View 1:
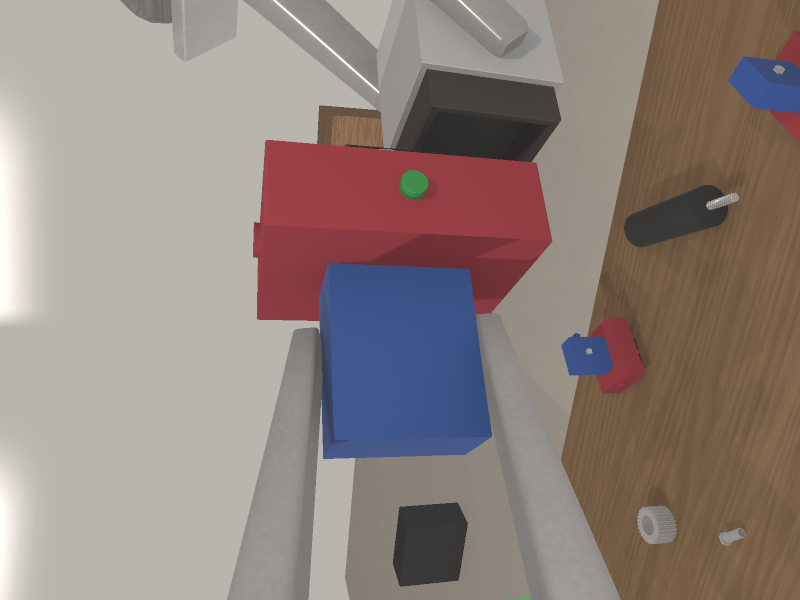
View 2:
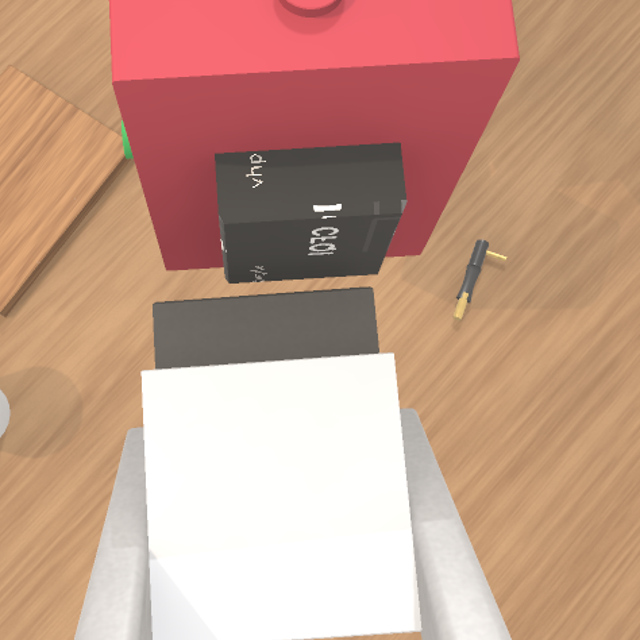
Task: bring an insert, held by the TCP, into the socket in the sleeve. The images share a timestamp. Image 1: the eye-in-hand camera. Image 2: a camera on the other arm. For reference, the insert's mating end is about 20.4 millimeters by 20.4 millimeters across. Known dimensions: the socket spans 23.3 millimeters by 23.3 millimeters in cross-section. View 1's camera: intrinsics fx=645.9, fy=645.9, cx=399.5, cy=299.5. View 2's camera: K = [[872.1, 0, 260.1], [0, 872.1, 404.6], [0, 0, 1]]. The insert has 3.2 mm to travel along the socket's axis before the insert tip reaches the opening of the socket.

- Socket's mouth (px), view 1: [473, 156]
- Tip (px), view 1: [383, 177]
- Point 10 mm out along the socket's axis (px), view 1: [479, 196]
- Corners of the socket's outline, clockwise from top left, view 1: [438, 113], [547, 127], [502, 192], [406, 183]
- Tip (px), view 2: [308, 251]
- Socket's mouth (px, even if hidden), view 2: [264, 324]
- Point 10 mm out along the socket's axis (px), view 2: [259, 256]
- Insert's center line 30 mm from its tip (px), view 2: [289, 26]
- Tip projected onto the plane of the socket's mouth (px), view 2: [310, 276]
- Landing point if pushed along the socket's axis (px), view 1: [382, 165]

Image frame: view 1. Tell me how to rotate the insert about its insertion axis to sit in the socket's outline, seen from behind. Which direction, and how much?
Clockwise, 2 degrees

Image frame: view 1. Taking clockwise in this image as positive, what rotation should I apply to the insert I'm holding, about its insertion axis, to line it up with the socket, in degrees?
+2°

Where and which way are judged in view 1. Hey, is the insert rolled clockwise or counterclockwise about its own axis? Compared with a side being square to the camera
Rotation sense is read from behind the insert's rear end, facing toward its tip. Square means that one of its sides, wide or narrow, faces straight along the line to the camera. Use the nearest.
Clockwise

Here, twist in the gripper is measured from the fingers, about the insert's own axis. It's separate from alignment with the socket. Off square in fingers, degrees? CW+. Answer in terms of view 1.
+15°

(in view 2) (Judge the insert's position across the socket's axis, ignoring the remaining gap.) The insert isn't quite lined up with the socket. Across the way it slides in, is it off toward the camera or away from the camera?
toward
